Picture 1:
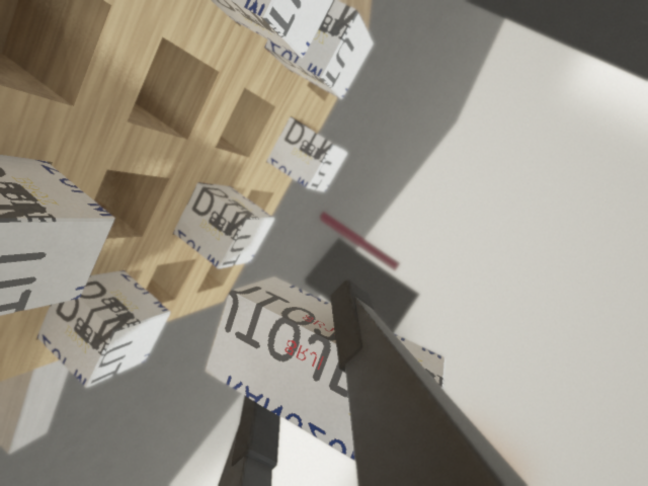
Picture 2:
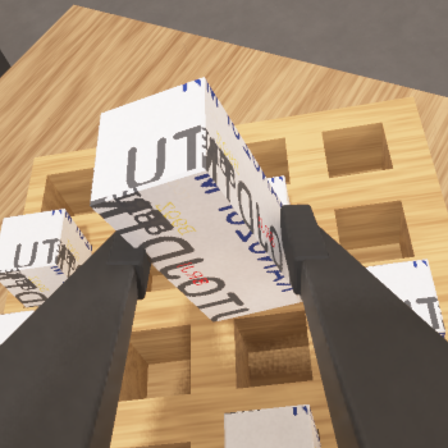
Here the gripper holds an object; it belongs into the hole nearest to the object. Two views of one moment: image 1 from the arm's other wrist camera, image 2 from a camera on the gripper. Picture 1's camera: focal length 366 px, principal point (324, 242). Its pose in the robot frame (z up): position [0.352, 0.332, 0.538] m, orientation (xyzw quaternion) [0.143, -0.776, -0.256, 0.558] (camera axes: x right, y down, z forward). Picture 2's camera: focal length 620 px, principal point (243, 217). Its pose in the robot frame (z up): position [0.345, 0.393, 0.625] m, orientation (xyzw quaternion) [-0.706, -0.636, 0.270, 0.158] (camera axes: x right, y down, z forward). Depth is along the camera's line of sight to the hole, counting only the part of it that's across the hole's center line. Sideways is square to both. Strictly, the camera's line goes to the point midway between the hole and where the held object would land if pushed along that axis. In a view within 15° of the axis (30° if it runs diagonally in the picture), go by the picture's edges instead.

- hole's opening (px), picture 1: (126, 207)
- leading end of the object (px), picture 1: (241, 319)
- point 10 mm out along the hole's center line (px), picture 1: (151, 227)
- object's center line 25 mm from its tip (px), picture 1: (334, 368)
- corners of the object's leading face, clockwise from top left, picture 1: (229, 291), (271, 277), (250, 341), (205, 367)
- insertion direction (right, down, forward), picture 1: [-0.79, -0.56, 0.25]
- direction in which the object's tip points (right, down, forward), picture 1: [-0.88, -0.37, 0.29]
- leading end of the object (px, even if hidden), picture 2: (255, 271)
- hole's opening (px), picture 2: (271, 348)
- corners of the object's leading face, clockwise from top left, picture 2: (214, 245), (292, 224), (301, 301), (216, 320)
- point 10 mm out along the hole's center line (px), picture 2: (266, 333)
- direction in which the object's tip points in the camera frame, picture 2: [0.38, 0.52, 0.76]
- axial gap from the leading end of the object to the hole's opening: 45.8 mm
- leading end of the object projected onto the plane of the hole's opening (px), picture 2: (282, 354)
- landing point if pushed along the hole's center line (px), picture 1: (115, 215)
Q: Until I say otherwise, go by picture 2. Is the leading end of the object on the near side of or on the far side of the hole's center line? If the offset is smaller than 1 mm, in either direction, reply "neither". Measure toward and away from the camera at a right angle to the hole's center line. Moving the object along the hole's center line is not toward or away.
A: near side
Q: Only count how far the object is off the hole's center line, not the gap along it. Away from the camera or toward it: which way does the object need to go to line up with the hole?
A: away
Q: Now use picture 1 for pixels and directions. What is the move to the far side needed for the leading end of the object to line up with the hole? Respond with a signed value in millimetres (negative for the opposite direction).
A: +0.5
